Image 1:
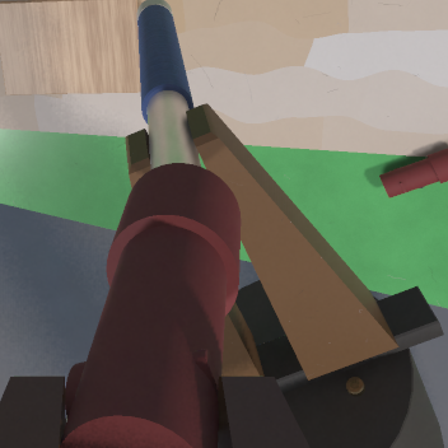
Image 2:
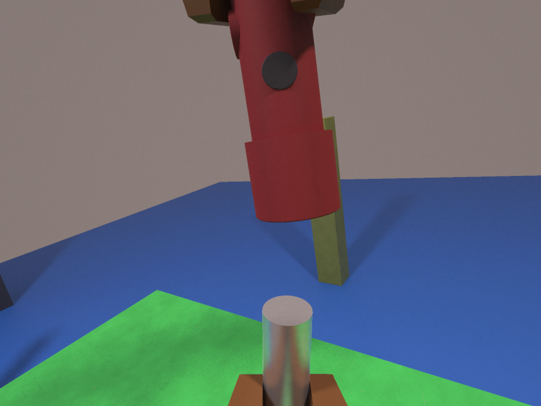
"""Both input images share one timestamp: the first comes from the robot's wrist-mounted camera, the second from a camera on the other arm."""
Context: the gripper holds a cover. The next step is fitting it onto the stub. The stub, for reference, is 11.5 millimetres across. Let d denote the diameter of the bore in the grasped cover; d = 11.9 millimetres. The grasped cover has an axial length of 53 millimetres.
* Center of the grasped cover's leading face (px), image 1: [182, 215]
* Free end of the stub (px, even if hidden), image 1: [180, 201]
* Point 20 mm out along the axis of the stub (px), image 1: [188, 259]
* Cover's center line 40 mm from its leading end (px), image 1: [150, 387]
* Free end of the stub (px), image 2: [287, 309]
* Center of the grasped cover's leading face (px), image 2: [297, 211]
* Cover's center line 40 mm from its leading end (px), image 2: [274, 33]
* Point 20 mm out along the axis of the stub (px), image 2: [288, 227]
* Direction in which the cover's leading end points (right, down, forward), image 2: [0.15, 0.97, 0.17]
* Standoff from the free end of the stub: 20.9 mm
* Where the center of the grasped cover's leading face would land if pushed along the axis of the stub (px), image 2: [295, 288]
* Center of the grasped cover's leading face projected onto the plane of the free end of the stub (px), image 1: [175, 160]

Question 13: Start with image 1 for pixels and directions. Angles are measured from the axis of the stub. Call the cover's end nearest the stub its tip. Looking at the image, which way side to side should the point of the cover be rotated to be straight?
Left

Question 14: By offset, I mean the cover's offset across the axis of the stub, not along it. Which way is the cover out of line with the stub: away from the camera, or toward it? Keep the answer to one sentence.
It is out of line toward the camera.

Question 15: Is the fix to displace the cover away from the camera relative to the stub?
Yes

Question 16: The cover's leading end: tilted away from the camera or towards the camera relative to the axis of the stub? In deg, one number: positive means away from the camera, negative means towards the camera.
2.9

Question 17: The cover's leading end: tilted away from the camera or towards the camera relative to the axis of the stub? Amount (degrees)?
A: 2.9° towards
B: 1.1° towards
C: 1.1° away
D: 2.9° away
D
